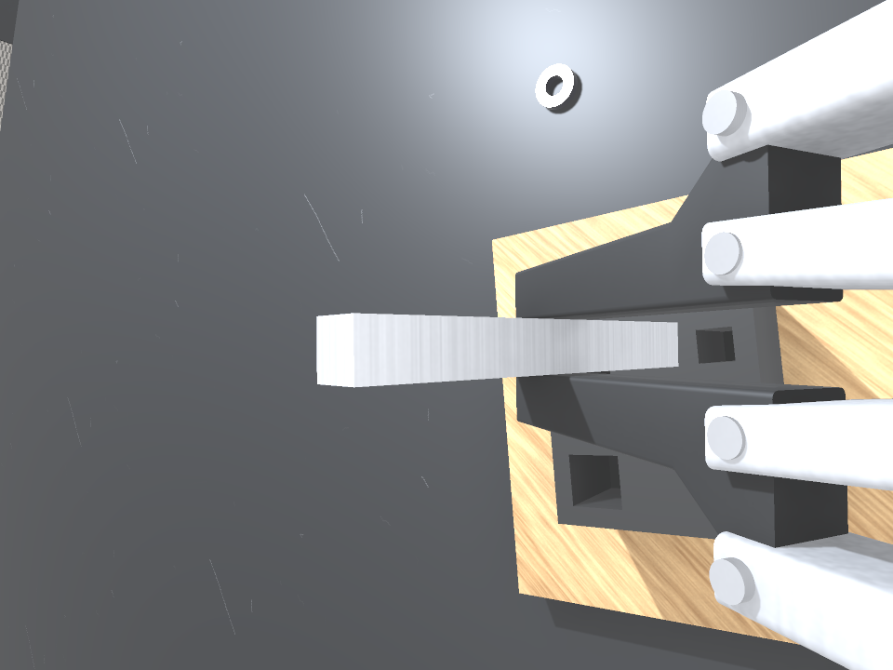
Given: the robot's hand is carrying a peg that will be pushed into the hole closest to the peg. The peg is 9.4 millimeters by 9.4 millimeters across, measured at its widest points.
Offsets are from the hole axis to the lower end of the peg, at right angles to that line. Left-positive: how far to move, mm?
3 mm

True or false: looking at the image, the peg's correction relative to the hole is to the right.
False

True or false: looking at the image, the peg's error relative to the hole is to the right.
True

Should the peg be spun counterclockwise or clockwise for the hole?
Counterclockwise

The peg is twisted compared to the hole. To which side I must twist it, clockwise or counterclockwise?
Counterclockwise

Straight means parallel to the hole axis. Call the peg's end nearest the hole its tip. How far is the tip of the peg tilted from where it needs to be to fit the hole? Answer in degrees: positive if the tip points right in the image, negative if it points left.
+12°
